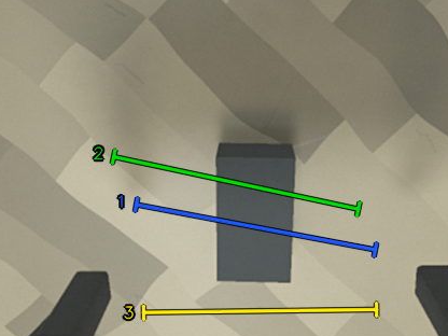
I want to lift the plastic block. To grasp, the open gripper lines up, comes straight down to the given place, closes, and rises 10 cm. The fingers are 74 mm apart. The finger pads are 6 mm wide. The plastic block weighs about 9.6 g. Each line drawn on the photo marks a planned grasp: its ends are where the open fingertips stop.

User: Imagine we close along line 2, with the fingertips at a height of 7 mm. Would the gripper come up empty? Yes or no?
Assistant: No
